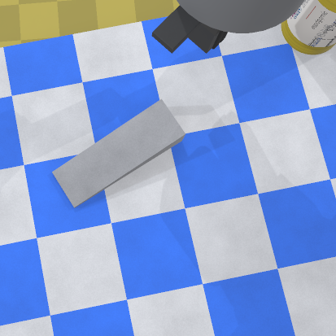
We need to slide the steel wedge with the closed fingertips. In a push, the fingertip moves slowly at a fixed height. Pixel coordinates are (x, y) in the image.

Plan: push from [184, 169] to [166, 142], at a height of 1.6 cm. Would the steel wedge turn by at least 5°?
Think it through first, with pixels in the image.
In the image, it goes mostly up.
The center of mass is at [131, 146].
The push's line passes right of the center of mass.
Pushing up, right of the center of mass, turns it counterclockwise.
Answer: Yes.
